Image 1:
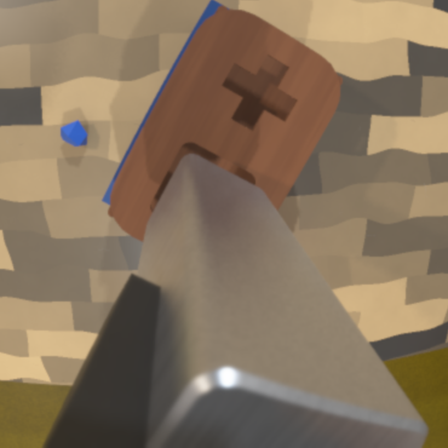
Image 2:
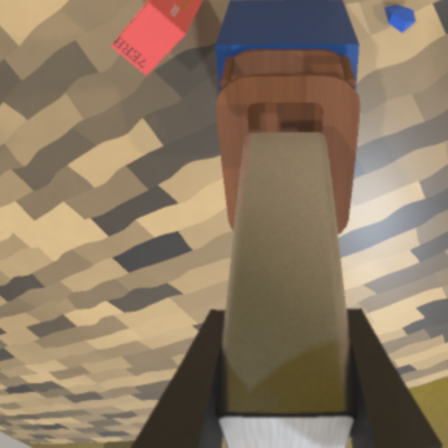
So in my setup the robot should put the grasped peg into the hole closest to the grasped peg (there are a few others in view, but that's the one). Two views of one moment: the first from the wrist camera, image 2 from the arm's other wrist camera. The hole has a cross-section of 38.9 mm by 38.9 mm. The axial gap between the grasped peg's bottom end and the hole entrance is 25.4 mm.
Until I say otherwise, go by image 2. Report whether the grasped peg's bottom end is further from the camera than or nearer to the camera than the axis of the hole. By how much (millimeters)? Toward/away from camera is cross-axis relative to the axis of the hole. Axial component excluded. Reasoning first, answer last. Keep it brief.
Image 2: tip at (285, 164), hole at (285, 134)
Image 1: tip at (205, 211), hole at (202, 194)
Let g be the gap along the axis, d the offset away from image 2's camera, and s the offset to the right in image 2
s ≈ -0.1 mm
In image 2 it looks 14.3 mm out along the axis: 0.57 g + 0.82 d = 14.3
In image 1 it looks 7.1 mm out along the axis: 0.27 g - 0.75 d - 0.6 s = 7.1
Solving: g = 25.4 mm, d = -0.2 mm
So: nearer, 0.2 mm
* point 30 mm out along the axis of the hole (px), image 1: (206, 214)
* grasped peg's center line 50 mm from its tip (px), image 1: (215, 263)
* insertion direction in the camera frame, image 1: [-0.14, -0.19, 0.97]
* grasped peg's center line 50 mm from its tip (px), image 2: (285, 240)
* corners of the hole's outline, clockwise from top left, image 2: (246, 103), (323, 102), (320, 163), (250, 163)
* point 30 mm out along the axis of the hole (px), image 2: (285, 170)
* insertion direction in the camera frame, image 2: [0.00, -0.57, 0.82]
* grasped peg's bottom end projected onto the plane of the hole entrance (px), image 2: (285, 134)
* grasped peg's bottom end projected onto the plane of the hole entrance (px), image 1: (202, 194)
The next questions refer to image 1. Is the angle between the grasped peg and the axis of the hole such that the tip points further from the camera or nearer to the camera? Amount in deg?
0 degrees
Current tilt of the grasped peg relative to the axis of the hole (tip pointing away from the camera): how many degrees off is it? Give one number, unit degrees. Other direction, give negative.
0
